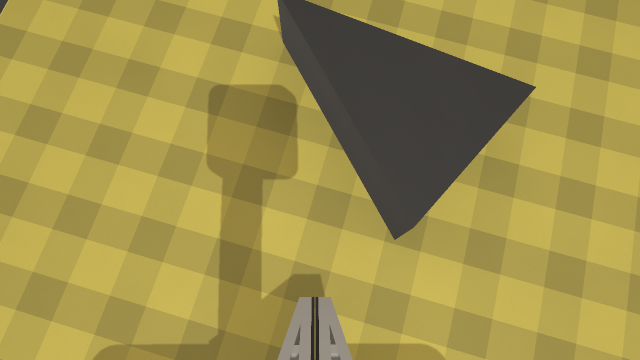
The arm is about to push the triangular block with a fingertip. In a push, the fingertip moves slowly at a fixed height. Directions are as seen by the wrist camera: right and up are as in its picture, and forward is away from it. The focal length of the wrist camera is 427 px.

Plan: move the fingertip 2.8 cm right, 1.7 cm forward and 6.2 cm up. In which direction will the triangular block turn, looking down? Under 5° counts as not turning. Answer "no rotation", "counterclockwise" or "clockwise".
counterclockwise

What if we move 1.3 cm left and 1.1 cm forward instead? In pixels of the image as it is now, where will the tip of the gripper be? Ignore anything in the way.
(277, 308)
